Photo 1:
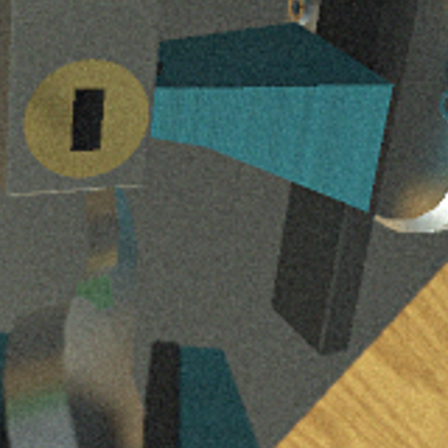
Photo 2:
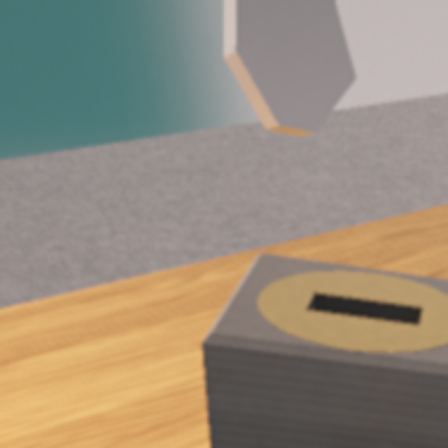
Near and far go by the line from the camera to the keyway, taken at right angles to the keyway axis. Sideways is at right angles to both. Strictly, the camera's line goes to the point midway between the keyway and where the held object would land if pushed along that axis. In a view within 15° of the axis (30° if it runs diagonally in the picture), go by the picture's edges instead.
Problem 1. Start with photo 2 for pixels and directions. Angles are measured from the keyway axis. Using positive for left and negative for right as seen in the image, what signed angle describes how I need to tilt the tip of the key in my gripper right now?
-2°

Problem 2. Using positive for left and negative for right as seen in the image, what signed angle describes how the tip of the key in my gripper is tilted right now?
2°

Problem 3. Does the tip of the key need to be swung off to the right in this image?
Yes.

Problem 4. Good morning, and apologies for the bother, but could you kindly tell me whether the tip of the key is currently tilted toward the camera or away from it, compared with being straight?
Toward

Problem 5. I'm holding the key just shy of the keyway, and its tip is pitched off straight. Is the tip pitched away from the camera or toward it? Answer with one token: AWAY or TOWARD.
TOWARD

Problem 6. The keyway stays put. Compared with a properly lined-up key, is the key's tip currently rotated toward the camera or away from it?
The tip is rotated 19° toward the camera.

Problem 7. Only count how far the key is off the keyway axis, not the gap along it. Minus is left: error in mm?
-4.1 mm

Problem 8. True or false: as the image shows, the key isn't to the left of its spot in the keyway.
False
